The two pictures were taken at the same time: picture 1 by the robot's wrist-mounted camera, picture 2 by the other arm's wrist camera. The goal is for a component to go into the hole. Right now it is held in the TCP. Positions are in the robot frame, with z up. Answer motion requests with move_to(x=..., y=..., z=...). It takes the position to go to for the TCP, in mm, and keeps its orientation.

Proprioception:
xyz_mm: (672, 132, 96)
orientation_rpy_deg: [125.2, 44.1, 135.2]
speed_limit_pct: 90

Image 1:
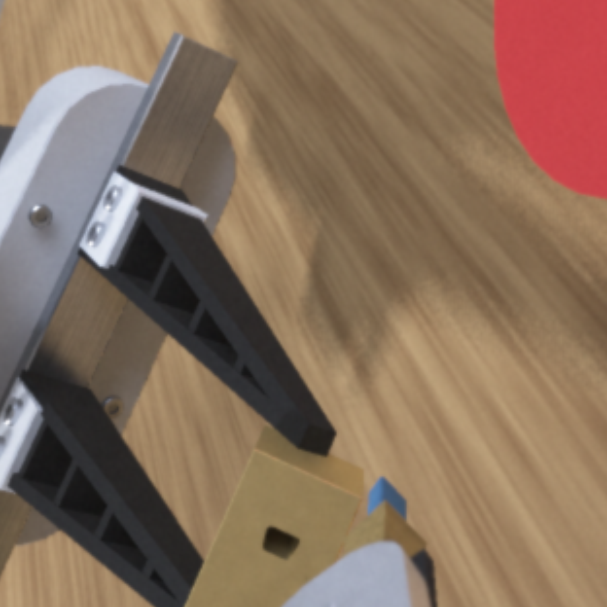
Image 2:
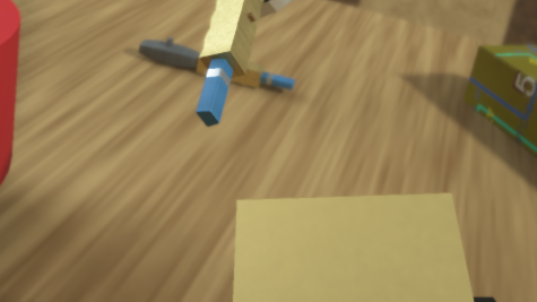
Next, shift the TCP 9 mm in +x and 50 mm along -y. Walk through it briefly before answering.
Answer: Now at (672, 132, 96)
Move by (9, -50, 0)
x: 672 + 9 = 681
y: 132 - 50 = 82
z: 96 + 0 = 96
So: move_to(x=681, y=82, z=96)
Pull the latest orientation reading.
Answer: [125.2, 44.1, 135.2]
